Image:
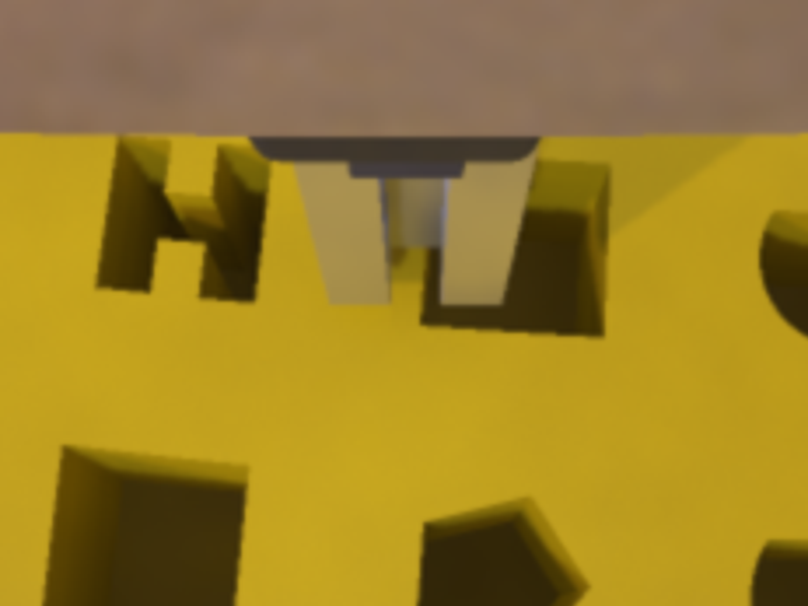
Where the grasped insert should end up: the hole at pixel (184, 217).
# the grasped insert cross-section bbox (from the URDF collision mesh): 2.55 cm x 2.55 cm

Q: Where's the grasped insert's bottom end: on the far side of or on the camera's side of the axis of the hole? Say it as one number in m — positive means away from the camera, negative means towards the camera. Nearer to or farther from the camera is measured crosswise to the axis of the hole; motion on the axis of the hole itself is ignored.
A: -0.0132
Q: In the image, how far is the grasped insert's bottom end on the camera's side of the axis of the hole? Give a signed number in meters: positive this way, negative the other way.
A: 0.0132
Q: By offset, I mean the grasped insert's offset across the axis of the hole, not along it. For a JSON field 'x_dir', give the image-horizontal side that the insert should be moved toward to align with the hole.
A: left
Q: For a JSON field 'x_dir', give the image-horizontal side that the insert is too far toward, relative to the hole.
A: right
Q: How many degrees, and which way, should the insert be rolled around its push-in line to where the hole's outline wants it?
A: 4.4° clockwise.
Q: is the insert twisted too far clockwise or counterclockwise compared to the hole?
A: counterclockwise
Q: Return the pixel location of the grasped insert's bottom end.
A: [415, 223]
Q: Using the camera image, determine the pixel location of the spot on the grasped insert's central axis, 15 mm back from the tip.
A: [415, 193]
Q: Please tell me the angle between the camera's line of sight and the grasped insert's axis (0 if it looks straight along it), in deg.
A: 16.3°
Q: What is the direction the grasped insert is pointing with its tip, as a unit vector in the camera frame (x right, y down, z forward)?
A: [0.00, 0.41, 0.91]
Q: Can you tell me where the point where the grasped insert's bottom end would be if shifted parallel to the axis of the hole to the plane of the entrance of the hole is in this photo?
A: [415, 236]
